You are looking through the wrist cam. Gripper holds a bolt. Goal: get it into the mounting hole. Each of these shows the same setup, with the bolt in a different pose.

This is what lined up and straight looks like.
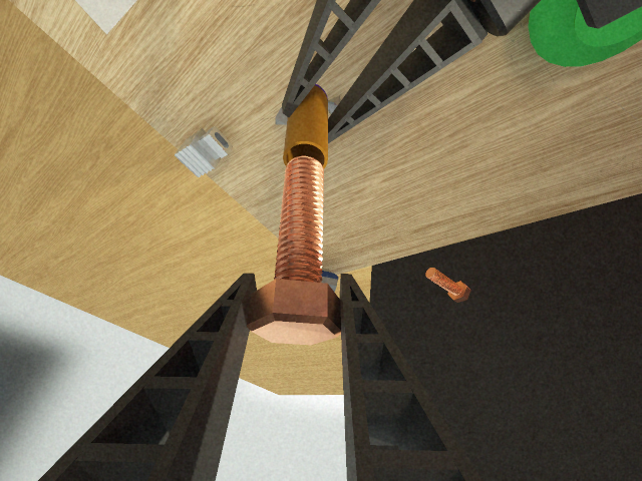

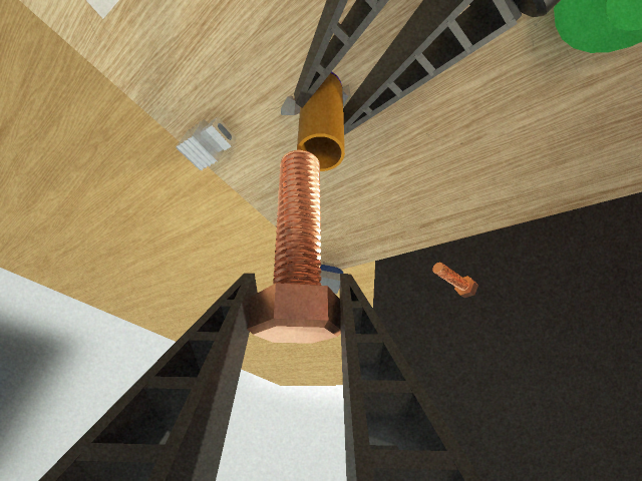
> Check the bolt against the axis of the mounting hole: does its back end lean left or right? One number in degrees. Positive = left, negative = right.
-2

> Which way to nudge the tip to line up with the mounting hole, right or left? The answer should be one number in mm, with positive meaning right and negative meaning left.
+10

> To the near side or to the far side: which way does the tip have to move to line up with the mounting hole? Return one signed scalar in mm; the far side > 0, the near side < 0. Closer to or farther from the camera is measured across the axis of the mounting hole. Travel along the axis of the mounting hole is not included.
-6

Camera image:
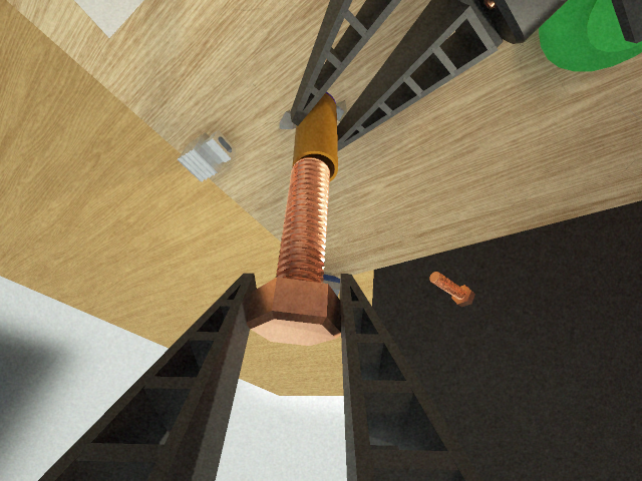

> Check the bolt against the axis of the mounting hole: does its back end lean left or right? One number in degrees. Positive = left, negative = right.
+2

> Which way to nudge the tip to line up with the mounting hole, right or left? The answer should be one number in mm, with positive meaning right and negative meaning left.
+2

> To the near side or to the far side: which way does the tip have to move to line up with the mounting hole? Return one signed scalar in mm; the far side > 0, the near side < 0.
-1

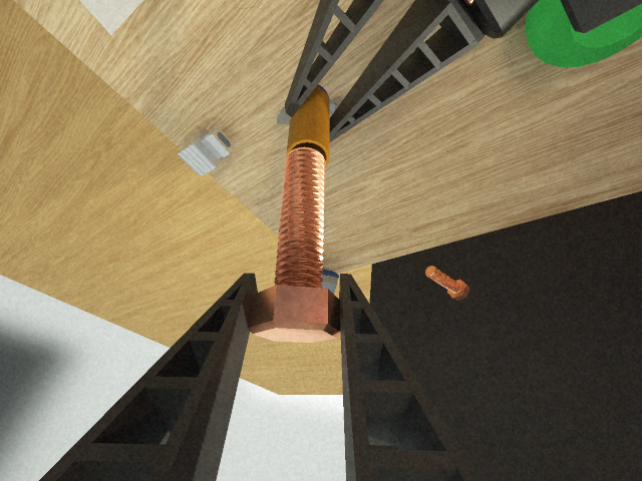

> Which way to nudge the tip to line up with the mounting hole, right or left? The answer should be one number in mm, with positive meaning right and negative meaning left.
+1

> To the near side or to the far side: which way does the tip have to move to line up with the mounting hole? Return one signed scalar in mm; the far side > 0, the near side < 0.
+9

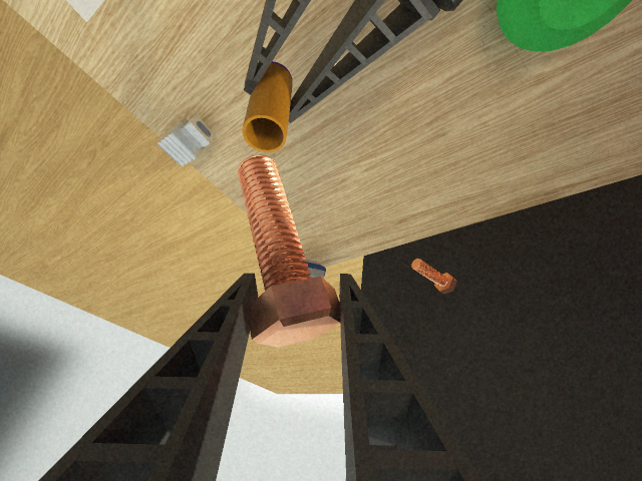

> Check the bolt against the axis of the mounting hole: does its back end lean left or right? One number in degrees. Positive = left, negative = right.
-18

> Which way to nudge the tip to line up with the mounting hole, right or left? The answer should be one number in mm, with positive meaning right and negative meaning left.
+1

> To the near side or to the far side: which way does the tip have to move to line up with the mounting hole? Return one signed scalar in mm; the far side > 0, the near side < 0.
-2

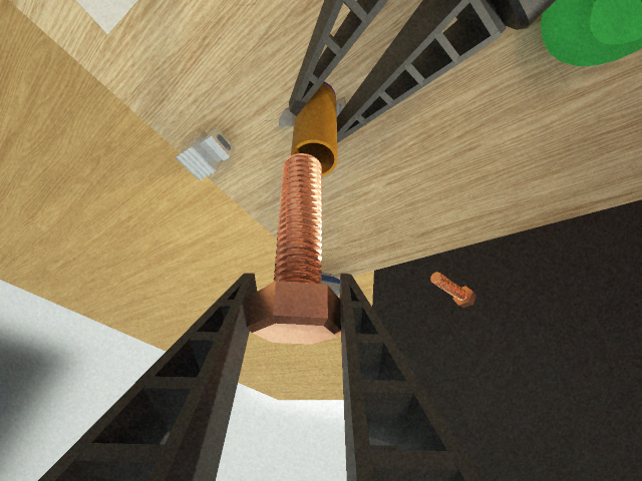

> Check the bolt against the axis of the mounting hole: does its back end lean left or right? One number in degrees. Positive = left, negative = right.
-1

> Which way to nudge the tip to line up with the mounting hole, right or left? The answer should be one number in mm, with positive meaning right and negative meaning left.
+6

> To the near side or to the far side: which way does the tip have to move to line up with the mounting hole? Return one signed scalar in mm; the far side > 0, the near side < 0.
-4

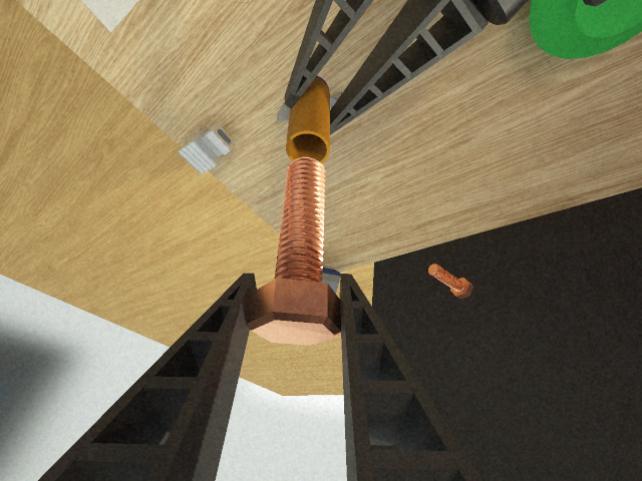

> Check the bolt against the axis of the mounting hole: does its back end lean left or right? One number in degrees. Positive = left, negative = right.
+1

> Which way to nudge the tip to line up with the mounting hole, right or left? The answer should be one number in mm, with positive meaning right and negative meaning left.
0

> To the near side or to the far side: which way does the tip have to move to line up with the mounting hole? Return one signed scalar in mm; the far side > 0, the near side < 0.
-2

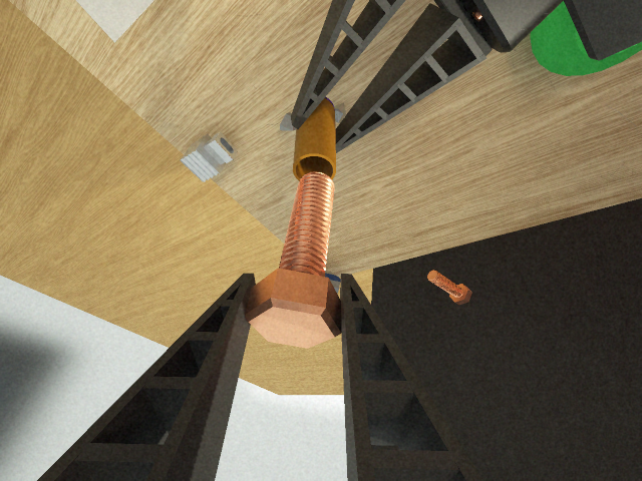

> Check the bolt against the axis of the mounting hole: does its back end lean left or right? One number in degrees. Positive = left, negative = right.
+5

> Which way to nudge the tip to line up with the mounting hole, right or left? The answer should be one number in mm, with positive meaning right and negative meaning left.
-1

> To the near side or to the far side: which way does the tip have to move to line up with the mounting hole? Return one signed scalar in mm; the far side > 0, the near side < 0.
-4
